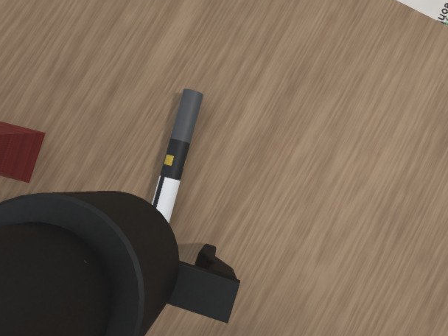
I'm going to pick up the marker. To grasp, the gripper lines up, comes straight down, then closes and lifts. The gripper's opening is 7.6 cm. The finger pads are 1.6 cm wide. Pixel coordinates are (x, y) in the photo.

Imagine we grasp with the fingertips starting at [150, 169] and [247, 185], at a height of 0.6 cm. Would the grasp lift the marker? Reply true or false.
false
